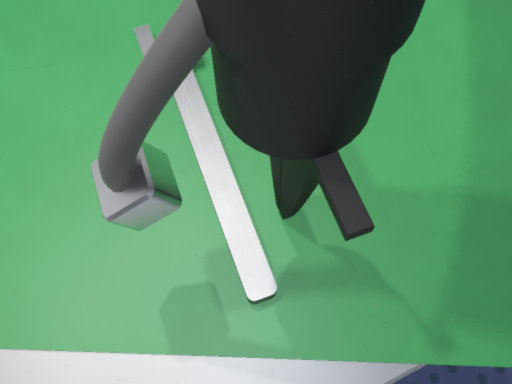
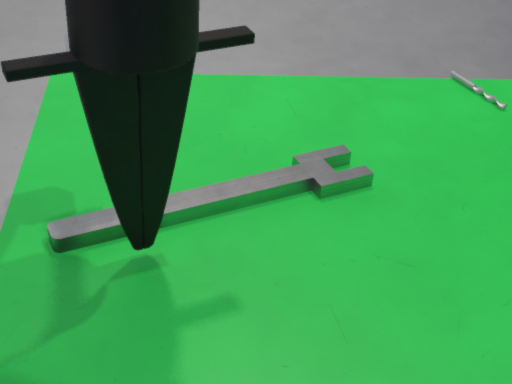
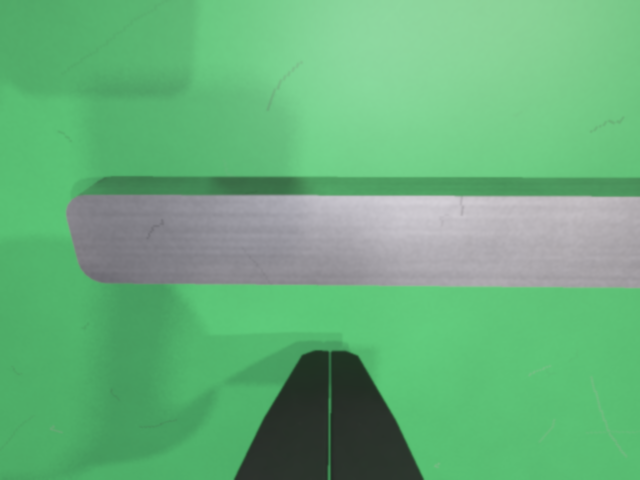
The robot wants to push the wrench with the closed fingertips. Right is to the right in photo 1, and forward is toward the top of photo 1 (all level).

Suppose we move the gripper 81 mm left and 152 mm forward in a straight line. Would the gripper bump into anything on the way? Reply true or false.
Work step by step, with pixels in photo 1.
Path of the gripper's tip: [282, 211] to [162, 11]
Height above the table: 6 mm to 6 mm
After 115 mm, a finger hits the wrench at [192, 59].
Answer: true
